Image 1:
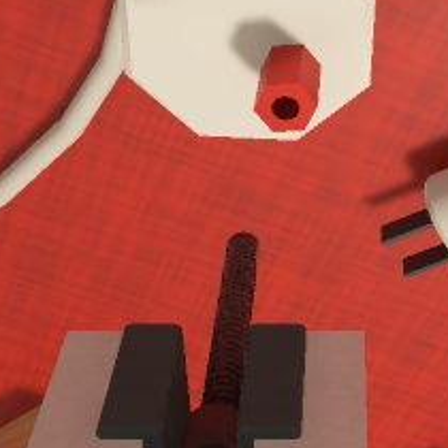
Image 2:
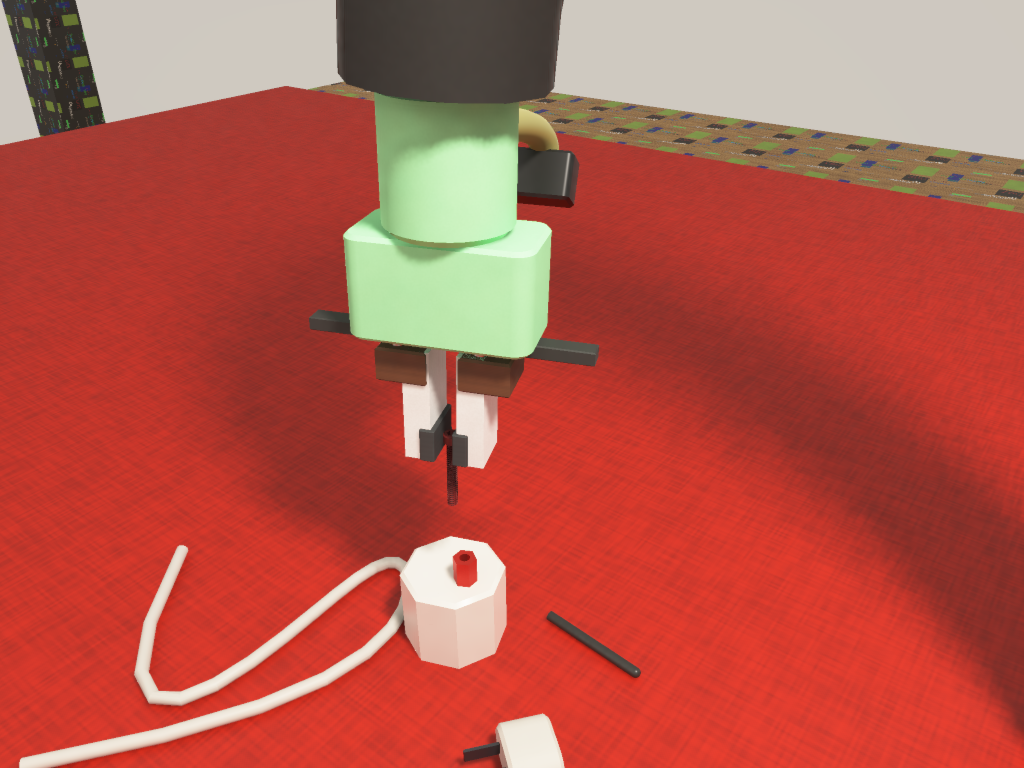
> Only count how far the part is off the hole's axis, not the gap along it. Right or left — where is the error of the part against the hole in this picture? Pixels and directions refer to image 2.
Left

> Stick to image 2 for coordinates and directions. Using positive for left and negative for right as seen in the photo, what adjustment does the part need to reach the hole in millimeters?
-4.2 mm

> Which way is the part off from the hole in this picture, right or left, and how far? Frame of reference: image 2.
Left, 4.2 mm

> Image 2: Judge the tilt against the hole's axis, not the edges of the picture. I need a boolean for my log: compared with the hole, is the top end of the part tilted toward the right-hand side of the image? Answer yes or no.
yes

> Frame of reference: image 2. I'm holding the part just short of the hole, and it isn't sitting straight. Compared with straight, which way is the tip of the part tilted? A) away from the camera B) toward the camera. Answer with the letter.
B
